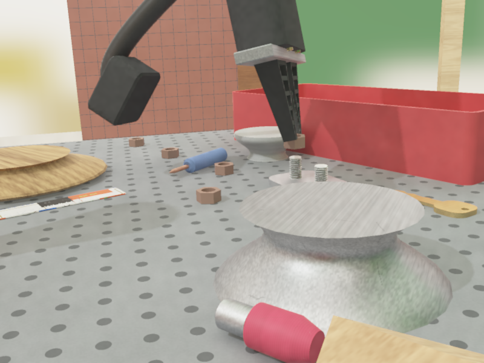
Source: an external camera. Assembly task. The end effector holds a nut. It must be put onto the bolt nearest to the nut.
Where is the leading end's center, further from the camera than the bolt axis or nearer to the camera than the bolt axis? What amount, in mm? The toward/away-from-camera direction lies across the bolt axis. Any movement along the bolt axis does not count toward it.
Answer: Unclear from this view: somewhere between 9.0 mm nearer and 4.0 mm further. A closer look or another angle would help.
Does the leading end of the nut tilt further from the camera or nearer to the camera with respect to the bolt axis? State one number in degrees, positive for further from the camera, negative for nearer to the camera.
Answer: 1.5
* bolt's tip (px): (295, 156)
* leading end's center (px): (294, 146)
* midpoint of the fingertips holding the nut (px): (293, 138)
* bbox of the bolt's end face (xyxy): [289, 155, 301, 158]
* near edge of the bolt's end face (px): (295, 158)
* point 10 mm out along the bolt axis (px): (295, 141)
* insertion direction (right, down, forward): [0.04, 0.97, 0.26]
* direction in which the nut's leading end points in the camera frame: [0.05, 0.96, 0.28]
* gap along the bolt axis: 8.0 mm
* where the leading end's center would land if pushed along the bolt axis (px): (294, 159)
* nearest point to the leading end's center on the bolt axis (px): (295, 144)
